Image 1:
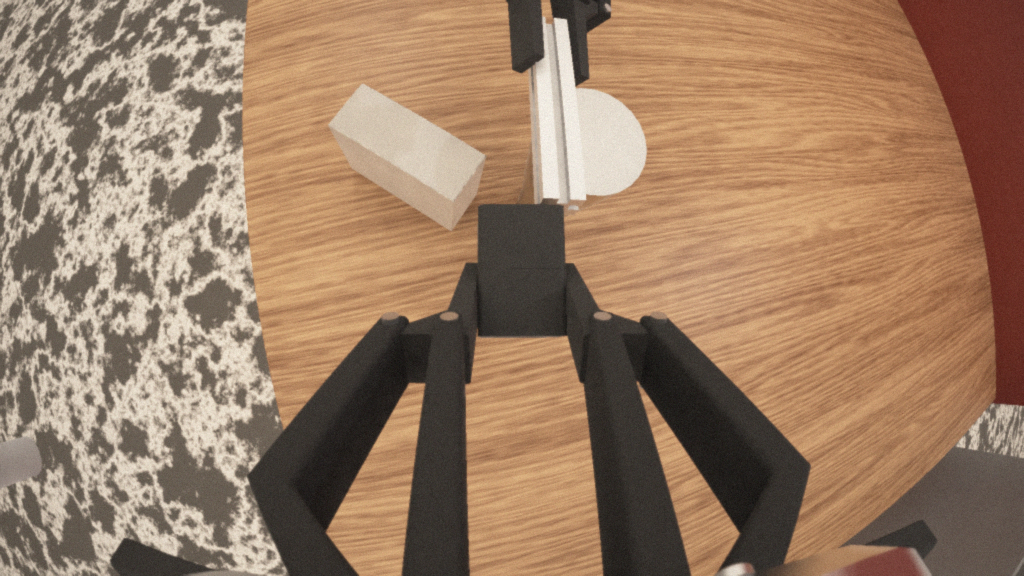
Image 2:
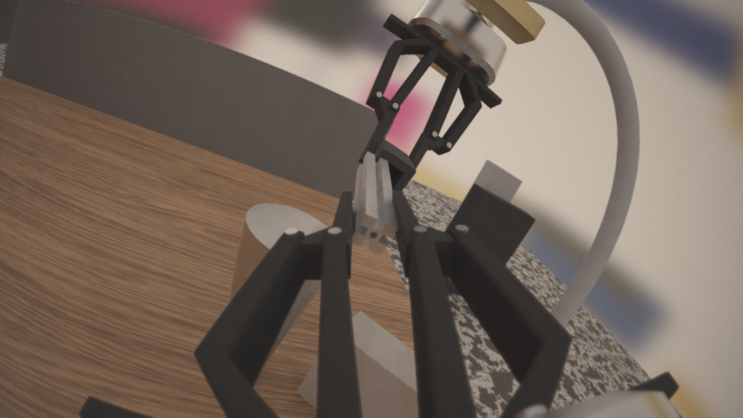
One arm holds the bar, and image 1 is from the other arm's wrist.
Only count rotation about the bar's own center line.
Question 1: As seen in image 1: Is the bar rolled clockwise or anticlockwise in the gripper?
Anticlockwise

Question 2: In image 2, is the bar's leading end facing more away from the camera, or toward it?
Away

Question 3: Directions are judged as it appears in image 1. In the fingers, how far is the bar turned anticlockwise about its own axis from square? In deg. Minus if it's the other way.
27

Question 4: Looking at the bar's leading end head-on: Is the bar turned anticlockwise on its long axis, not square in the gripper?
Yes

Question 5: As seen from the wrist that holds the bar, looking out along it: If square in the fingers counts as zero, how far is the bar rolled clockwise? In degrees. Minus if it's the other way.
27
